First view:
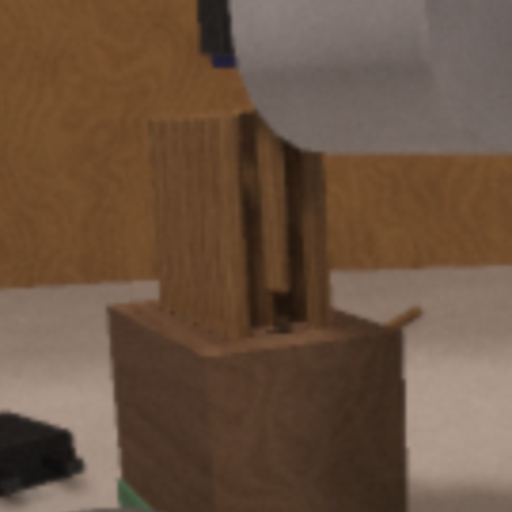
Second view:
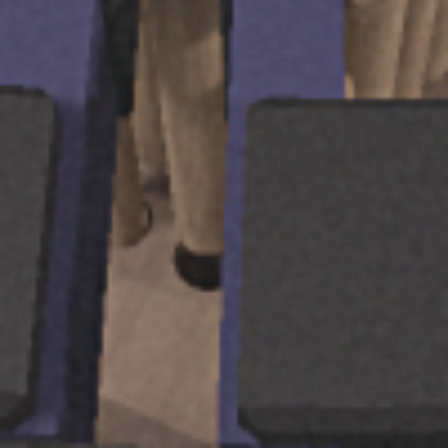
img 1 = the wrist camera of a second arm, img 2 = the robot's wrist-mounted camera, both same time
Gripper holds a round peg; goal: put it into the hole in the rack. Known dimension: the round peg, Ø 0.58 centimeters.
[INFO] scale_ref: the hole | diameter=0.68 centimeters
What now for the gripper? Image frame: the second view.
It's lined up and straight, so slide it straight in.
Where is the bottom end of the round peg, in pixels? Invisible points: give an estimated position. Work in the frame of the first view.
(277, 292)
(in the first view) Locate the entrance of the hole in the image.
(279, 331)
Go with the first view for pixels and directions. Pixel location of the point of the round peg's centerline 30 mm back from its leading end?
(270, 156)
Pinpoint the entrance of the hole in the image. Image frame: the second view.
(208, 259)
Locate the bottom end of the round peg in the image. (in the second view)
(207, 228)
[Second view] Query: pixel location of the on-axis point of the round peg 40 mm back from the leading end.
(192, 36)
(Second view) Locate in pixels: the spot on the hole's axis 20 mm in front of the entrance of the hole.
(201, 184)
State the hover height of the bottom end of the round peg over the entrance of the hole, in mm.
9 mm
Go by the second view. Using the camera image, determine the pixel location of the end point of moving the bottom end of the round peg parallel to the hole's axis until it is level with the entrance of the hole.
(210, 258)
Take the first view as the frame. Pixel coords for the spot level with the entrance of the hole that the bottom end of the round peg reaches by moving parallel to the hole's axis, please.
(279, 331)
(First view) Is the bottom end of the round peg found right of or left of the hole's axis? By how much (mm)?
0 mm
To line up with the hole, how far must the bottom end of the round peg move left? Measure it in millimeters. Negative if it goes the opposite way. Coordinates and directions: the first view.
0
